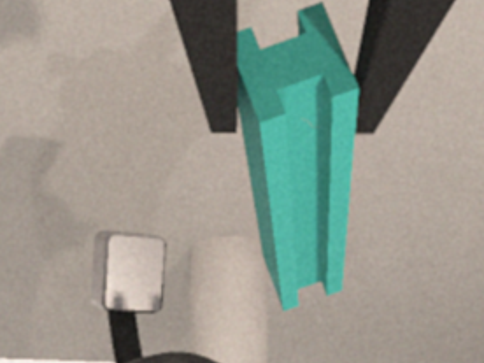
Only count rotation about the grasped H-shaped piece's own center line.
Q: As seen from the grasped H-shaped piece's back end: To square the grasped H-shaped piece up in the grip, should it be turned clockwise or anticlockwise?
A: Clockwise
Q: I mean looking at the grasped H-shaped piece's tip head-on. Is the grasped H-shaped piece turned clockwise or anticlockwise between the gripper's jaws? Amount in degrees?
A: 19° clockwise
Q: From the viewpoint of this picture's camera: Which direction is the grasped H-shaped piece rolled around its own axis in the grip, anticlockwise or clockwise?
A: Anticlockwise
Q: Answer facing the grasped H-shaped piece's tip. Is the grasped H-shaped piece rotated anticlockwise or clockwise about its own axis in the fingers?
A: Clockwise
